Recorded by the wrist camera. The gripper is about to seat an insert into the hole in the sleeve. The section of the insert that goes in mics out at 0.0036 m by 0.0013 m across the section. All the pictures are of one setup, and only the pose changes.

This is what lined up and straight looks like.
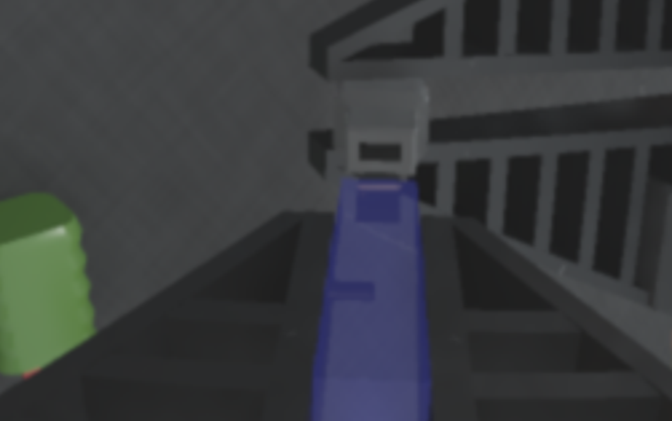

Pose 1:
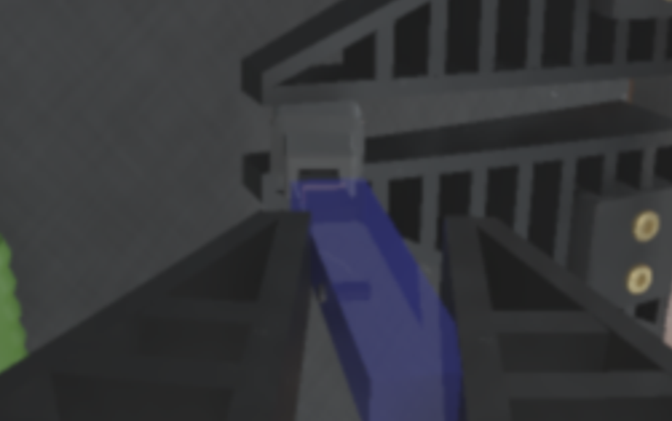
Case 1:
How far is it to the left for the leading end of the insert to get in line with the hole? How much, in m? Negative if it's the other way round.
-0.0004
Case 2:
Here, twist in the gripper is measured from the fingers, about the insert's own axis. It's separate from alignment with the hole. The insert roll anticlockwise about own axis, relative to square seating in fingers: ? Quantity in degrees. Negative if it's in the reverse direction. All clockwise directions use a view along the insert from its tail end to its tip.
0.0
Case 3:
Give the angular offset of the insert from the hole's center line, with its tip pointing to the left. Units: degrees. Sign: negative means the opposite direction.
7.2
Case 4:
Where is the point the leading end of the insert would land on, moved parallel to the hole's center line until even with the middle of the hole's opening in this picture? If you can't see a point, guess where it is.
[313, 149]
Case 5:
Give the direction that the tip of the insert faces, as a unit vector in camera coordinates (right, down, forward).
[-0.19, -0.22, 0.96]

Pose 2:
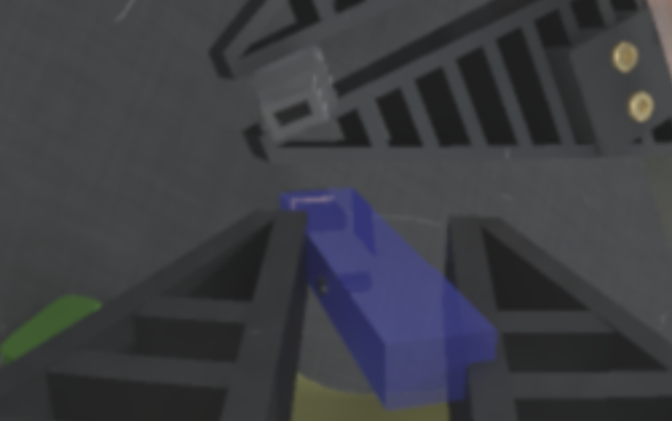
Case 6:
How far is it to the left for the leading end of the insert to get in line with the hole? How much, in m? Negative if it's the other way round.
0.0003
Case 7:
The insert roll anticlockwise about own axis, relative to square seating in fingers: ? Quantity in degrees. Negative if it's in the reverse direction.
2.7
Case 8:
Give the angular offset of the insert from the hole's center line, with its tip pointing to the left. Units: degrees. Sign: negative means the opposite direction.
9.6
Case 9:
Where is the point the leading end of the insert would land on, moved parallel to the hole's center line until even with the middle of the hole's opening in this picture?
[296, 132]
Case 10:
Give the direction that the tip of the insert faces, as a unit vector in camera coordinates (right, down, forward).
[-0.24, -0.12, 0.96]

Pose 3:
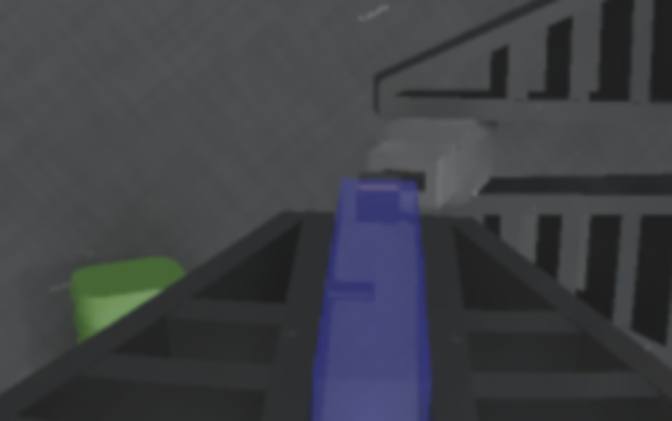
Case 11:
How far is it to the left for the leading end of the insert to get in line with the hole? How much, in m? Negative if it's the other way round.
-0.0021
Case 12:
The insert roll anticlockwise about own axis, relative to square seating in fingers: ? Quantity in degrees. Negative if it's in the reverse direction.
0.0
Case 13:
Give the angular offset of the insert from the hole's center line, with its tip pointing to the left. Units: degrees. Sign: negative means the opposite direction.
15.3
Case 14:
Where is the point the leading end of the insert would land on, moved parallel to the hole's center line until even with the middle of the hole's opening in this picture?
[380, 175]
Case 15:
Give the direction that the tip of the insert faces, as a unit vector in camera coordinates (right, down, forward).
[0.04, -0.22, 0.98]

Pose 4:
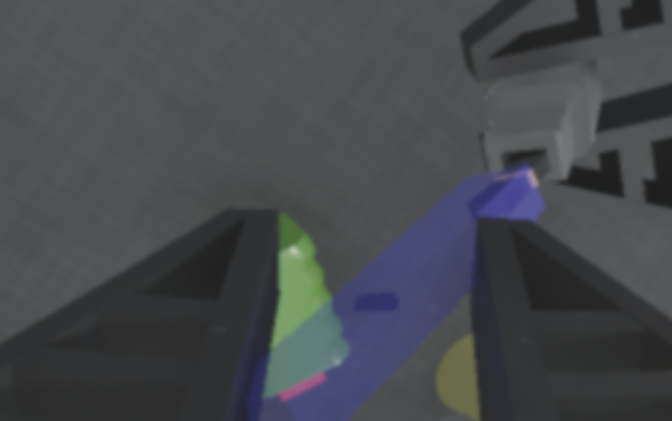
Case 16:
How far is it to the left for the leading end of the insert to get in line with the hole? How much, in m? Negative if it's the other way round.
0.0010
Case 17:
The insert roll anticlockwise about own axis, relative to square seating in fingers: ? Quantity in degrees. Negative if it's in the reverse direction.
29.6
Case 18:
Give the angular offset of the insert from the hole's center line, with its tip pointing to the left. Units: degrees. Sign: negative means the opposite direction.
-14.3
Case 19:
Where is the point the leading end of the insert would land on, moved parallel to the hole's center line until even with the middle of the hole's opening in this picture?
[537, 157]
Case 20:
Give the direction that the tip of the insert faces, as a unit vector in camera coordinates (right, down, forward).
[0.56, -0.33, 0.76]

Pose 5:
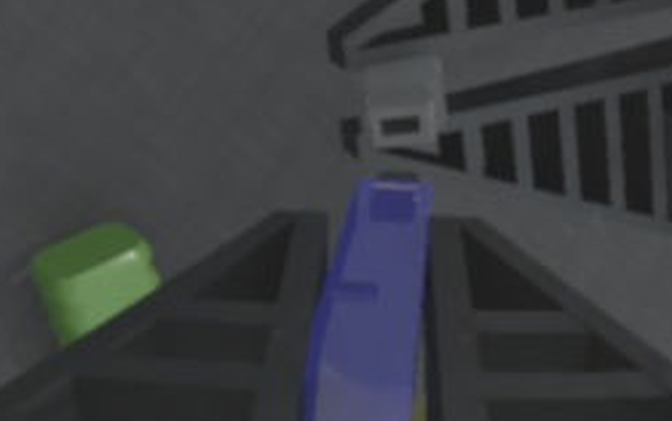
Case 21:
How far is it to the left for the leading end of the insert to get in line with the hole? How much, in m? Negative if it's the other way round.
0.0000
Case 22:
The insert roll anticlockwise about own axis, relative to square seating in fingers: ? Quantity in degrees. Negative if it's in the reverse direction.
0.0
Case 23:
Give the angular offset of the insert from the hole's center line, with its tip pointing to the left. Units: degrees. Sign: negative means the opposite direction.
-3.1
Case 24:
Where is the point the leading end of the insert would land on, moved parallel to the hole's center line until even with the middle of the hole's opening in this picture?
[400, 124]
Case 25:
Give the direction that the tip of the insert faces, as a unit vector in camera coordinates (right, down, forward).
[0.12, -0.22, 0.97]

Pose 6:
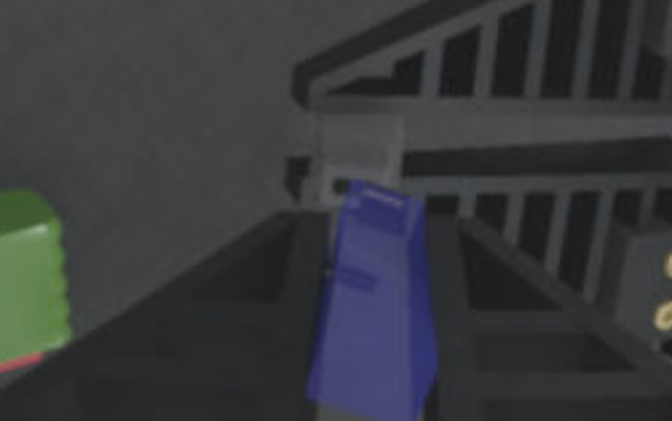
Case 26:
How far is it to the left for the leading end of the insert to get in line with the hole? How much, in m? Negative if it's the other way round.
0.0027
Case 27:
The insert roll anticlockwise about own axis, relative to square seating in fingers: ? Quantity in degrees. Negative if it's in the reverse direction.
-16.9
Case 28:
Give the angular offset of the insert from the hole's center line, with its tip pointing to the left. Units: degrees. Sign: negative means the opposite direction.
-0.7
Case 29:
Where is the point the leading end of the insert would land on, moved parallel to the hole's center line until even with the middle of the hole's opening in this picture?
[382, 155]
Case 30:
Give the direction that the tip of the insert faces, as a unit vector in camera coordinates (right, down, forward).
[0.05, -0.14, 0.99]

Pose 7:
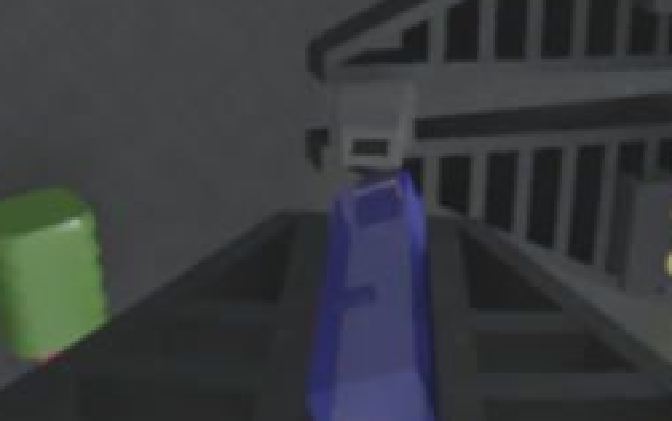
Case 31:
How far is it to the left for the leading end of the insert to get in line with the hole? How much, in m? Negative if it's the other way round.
0.0011
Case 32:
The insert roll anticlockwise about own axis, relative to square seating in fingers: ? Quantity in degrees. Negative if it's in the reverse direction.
20.5
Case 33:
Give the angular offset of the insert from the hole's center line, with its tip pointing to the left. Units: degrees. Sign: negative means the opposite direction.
0.0
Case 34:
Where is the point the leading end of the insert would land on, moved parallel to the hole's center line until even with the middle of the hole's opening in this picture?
[381, 120]
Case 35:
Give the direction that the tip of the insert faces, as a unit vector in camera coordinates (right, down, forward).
[0.04, -0.22, 0.98]
